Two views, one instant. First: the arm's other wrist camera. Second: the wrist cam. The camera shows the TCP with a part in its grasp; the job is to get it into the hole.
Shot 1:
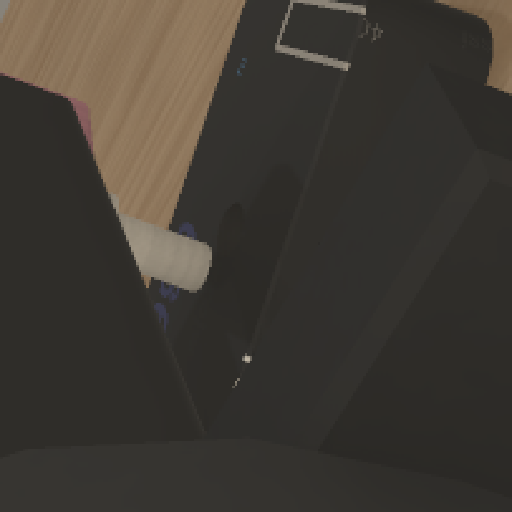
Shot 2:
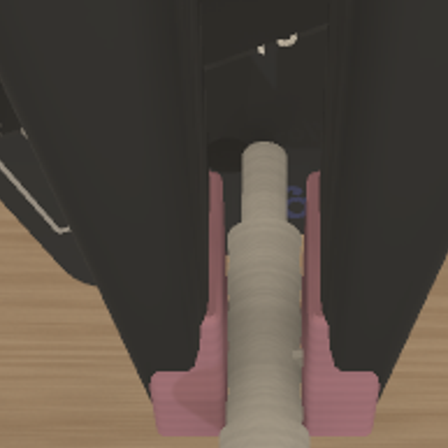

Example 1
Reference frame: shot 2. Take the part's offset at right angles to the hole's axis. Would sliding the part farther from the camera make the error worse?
No
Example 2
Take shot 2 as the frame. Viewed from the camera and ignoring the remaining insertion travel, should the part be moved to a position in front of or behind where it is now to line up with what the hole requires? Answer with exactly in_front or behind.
behind
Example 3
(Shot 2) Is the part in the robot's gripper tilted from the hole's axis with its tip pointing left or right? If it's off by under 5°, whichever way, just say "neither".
neither
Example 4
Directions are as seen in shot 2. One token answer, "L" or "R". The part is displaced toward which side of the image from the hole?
R
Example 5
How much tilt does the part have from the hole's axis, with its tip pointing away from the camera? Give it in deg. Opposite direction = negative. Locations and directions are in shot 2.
-3.7
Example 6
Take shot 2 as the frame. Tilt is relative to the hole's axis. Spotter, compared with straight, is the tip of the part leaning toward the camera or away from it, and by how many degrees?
Toward the camera, 3.7°
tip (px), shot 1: (200,268)
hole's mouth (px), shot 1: (230,230)
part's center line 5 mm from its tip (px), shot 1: (157,252)
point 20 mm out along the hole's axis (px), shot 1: (56,173)
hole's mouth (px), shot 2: (228,155)
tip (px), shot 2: (264,155)
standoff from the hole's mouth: 1.8 mm
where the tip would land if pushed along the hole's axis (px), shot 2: (264,143)
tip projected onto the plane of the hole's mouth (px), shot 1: (216,273)
